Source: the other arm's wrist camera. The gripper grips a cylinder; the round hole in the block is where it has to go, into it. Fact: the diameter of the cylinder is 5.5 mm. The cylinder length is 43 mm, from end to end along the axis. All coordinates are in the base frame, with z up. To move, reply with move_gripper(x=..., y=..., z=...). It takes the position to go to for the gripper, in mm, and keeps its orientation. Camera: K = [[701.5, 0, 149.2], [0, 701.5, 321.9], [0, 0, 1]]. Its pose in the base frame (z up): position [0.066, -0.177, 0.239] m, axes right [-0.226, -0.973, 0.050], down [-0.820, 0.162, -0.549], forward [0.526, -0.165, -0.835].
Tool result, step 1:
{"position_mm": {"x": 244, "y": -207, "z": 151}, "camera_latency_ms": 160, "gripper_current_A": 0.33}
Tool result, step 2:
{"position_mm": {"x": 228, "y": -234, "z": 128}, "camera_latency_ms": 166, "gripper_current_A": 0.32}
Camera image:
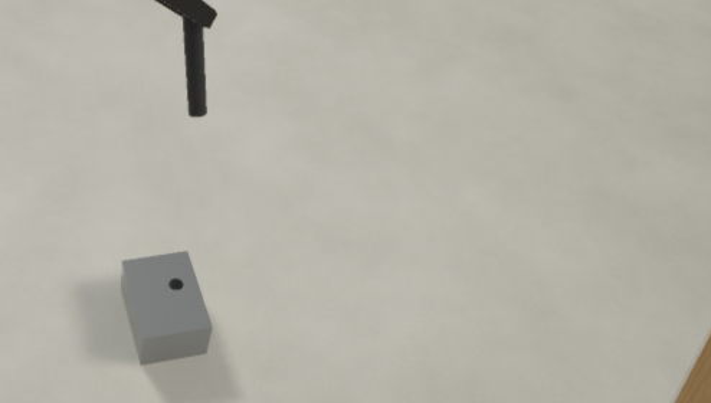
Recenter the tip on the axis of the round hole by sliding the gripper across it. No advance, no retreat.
move_gripper(x=228, y=-235, z=128)
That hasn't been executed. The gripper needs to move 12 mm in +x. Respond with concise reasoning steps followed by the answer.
Now at {"x": 228, "y": -234, "z": 128}
Move by {"x": 12, "y": 0, "z": 0}
x: 228 + 12 = 240
y: -234 + 0 = -234
z: 128 + 0 = 128
Answer: move_gripper(x=240, y=-234, z=128)
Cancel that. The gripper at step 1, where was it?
{"x": 244, "y": -207, "z": 151}
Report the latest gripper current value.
0.32 A
